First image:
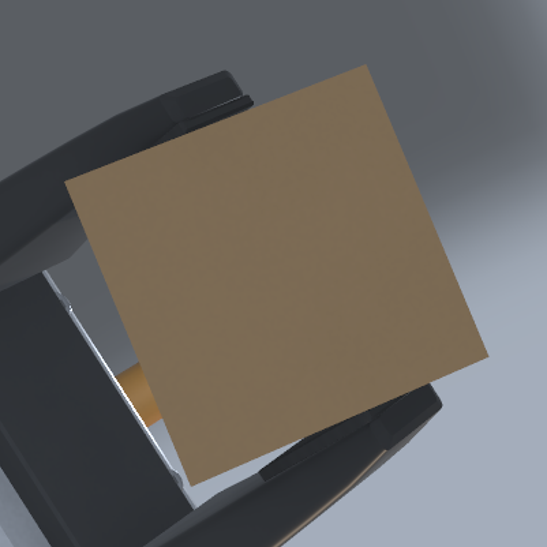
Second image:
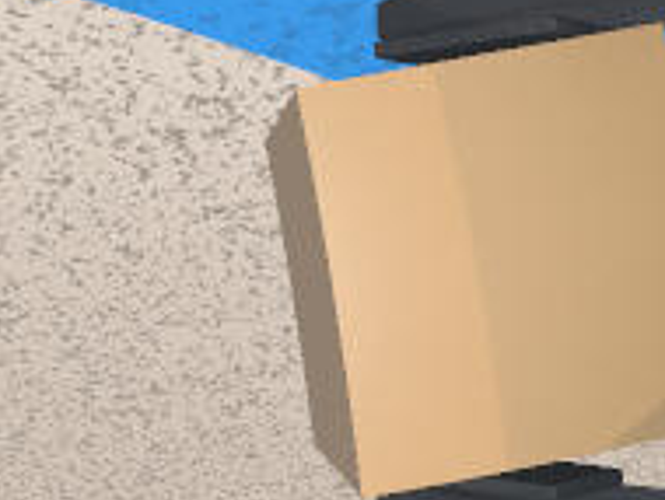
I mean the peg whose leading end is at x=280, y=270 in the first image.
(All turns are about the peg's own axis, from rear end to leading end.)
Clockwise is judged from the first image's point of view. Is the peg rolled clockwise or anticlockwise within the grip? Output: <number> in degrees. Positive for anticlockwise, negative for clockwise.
-9.9
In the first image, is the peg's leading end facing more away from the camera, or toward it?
toward
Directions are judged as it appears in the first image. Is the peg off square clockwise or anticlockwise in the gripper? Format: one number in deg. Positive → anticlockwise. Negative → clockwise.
-9.9
